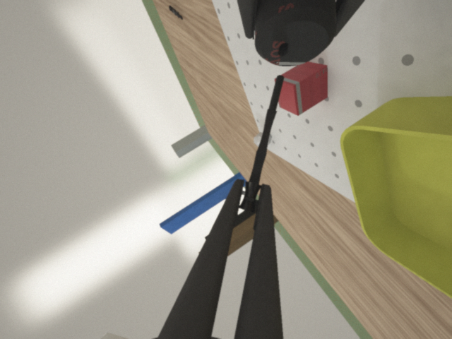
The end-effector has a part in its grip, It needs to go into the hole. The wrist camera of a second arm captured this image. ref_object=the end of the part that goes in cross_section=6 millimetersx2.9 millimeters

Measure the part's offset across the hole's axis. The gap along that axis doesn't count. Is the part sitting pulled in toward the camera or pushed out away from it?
Pushed out away from the camera, 6 mm.

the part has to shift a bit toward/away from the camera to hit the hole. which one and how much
toward, 6 mm

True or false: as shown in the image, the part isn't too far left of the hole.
False

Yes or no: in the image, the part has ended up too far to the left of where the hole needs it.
Yes

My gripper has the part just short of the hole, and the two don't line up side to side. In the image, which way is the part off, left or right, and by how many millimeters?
Left, 1 mm

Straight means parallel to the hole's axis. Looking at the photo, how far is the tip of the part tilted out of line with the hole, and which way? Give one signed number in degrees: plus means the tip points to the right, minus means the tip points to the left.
13°

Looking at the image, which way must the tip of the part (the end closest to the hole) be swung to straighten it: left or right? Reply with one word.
left
